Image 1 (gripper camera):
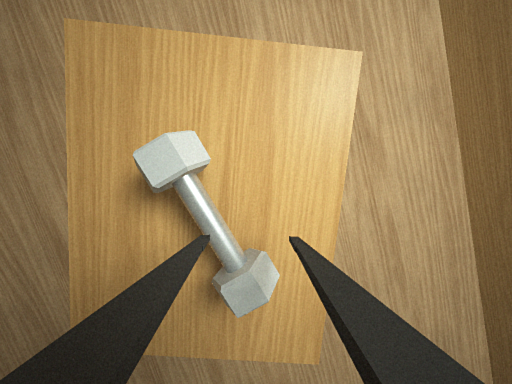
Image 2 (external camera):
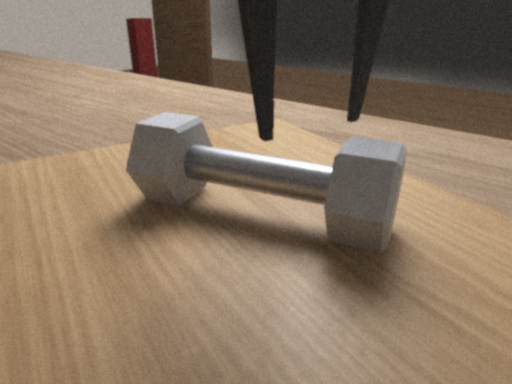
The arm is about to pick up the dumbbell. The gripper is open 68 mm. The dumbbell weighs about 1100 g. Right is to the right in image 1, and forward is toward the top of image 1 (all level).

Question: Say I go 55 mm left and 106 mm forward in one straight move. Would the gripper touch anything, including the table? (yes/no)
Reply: yes
